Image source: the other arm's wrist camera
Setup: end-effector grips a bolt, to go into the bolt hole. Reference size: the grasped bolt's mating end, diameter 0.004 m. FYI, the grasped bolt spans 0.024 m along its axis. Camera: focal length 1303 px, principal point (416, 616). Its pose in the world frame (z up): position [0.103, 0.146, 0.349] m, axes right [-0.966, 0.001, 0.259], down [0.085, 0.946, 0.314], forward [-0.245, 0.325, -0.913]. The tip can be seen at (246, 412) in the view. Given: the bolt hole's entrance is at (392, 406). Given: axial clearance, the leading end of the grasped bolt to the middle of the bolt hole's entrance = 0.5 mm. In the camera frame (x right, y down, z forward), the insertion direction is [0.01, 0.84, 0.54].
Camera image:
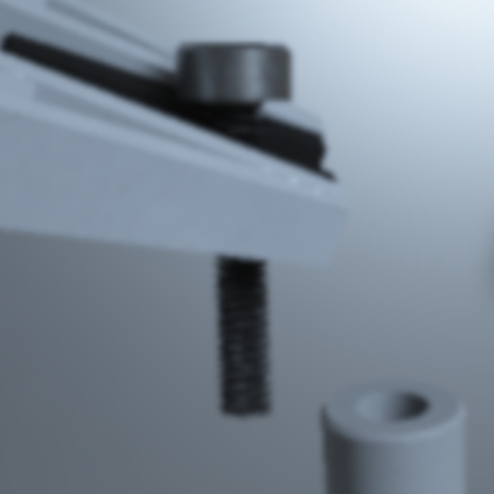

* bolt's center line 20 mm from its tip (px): (235, 112)
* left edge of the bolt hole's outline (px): (355, 407)
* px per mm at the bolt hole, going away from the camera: 5.6
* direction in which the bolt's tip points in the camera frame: [-0.01, 0.93, 0.36]
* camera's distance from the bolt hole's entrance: 9.6 cm
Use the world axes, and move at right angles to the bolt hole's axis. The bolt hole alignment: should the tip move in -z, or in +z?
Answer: +z
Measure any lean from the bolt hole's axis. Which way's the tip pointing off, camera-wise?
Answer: Toward the camera.
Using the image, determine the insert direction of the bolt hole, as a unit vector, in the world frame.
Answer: [-0.07, 0.97, -0.23]
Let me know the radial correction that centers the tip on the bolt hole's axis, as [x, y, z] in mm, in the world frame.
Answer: [-10.6, -0.6, 0.9]
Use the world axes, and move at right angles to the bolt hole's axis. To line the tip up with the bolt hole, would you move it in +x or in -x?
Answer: -x
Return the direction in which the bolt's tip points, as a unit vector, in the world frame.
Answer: [0.00, 1.00, -0.04]
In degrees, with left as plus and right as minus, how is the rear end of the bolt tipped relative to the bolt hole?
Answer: -2°
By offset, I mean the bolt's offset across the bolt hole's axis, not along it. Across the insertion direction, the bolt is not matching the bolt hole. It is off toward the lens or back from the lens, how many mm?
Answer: Toward the lens, 1.1 mm.
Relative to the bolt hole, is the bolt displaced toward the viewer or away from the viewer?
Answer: Toward the viewer
